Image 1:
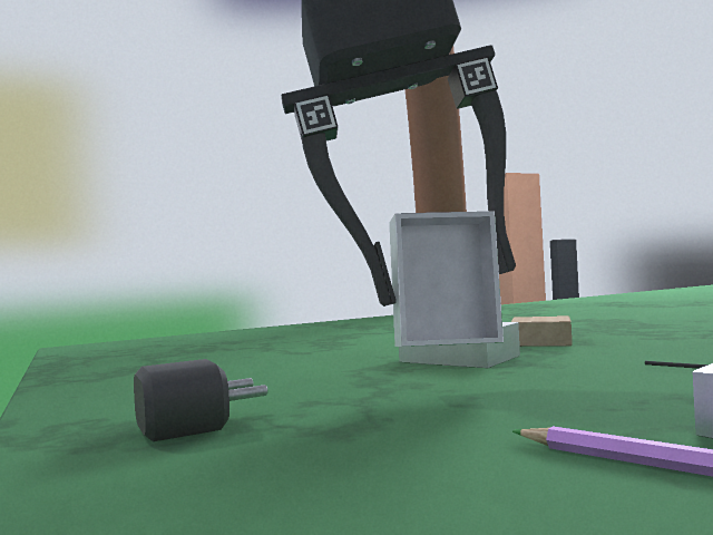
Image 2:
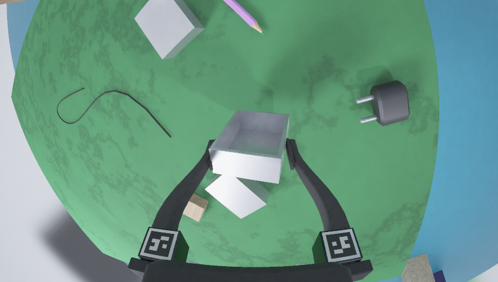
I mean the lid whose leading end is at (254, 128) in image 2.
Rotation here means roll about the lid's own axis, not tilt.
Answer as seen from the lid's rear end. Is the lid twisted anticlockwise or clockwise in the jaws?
anticlockwise
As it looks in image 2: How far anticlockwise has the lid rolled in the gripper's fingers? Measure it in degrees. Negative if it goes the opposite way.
-13
